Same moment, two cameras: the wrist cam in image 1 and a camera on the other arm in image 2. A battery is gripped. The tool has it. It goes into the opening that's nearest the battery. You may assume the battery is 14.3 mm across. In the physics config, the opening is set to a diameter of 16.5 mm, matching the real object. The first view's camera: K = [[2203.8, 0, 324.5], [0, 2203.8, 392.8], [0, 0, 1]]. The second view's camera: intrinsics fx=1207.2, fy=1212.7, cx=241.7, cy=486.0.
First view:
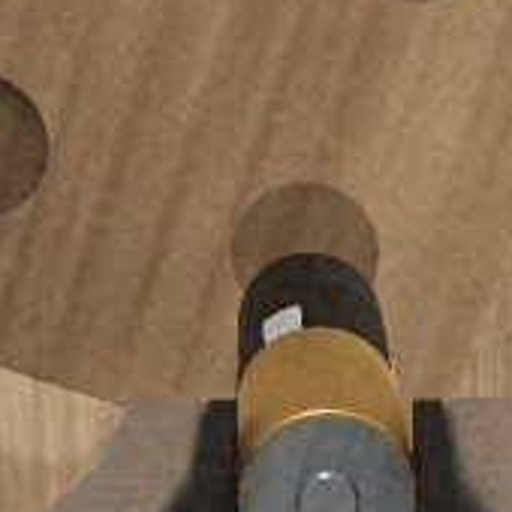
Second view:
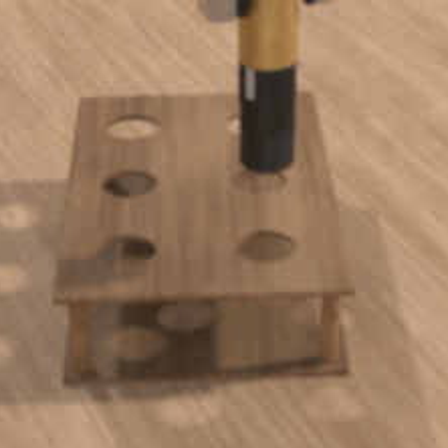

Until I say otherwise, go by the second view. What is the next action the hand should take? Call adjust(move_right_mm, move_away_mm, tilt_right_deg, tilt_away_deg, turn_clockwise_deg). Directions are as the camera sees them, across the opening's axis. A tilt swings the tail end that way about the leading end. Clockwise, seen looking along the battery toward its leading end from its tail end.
adjust(-0.1, 0.3, 0, 0, 0)
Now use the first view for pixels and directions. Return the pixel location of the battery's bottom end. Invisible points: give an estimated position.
(309, 321)
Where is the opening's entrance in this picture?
(304, 255)
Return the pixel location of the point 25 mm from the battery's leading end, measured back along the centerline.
(317, 398)
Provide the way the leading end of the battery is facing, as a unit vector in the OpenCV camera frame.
[-0.03, -0.31, 0.95]
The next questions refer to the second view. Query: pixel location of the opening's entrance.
(265, 246)
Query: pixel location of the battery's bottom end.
(266, 161)
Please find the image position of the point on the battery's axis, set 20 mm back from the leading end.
(267, 85)
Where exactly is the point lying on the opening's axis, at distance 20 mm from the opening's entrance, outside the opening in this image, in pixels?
(266, 178)
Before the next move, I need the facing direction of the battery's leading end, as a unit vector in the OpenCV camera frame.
[0.00, 0.75, 0.66]
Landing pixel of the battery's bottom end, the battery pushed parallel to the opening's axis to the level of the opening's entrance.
(266, 247)
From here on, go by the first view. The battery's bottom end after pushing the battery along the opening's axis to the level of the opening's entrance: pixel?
(304, 257)
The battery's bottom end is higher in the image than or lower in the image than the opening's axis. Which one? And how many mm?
0.3 mm lower
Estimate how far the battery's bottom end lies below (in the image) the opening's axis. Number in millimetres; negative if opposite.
0.3
